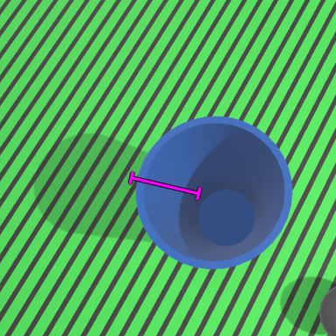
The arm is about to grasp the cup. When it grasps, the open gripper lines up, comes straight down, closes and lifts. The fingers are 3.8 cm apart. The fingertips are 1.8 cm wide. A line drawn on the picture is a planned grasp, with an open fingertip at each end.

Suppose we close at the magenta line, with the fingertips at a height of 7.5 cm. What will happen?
It's held firmly, and lifts cleanly.
